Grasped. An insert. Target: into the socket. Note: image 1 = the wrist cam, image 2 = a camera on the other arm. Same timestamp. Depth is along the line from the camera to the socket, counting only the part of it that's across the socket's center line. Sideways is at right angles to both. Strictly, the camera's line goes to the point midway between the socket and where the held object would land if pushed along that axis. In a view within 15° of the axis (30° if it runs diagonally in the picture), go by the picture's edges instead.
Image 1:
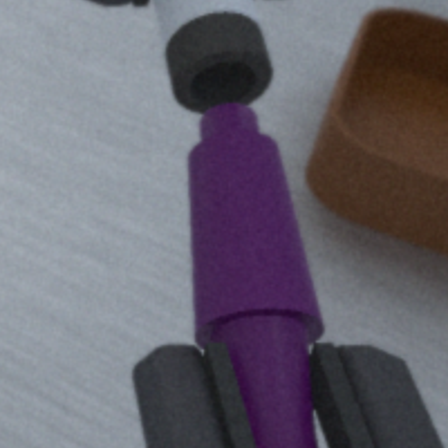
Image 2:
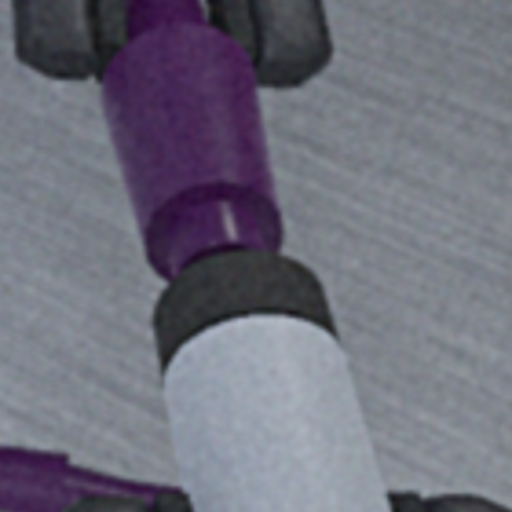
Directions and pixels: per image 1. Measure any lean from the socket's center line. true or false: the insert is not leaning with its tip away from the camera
true

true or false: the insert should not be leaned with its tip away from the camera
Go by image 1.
false

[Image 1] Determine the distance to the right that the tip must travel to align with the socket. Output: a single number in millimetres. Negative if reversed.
0

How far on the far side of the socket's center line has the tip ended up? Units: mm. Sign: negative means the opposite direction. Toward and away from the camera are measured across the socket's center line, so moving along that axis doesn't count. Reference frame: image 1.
1

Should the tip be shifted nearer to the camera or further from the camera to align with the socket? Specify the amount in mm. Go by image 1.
1 mm nearer

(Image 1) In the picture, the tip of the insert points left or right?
right
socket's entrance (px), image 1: [222, 84]
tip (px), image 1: [227, 119]
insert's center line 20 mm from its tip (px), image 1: [250, 277]
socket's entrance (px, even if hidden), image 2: [237, 309]
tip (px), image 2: [223, 279]
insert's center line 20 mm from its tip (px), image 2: [186, 131]
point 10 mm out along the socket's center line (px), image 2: [214, 213]
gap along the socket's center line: 4 mm
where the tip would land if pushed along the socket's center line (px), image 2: [233, 322]
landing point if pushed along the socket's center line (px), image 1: [220, 91]
